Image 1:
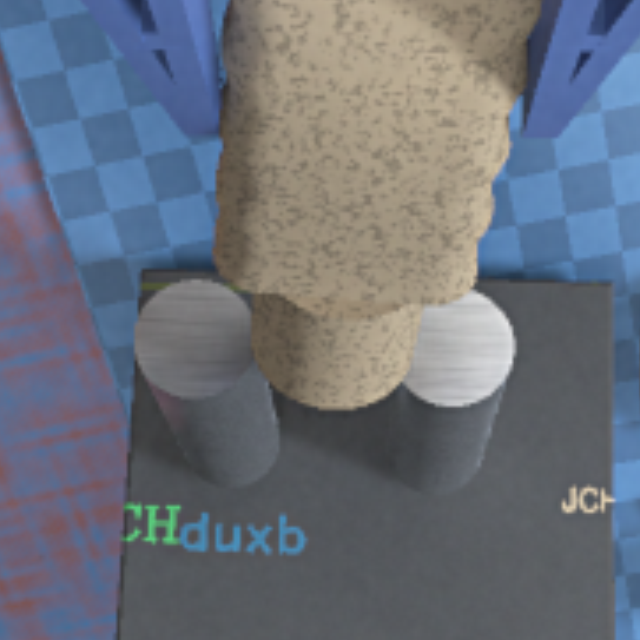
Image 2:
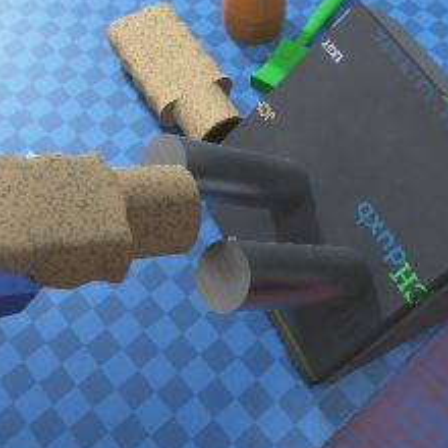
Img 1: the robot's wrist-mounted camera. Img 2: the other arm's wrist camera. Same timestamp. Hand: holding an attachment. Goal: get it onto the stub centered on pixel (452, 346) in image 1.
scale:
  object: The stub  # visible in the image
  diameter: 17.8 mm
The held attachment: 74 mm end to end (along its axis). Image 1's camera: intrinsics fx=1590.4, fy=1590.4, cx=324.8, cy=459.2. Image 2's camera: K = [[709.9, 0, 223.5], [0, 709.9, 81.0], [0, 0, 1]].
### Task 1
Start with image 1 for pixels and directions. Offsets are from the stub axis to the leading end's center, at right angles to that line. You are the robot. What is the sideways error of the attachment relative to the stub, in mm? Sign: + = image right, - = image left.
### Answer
-17 mm
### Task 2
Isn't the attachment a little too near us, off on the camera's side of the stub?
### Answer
Yes
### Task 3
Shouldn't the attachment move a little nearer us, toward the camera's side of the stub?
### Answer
No
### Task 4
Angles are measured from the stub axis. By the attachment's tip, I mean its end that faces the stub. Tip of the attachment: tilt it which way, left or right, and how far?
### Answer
5° to the right
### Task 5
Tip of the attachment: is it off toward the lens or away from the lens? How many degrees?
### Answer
Toward the lens, 19°
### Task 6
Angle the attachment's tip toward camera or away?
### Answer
away
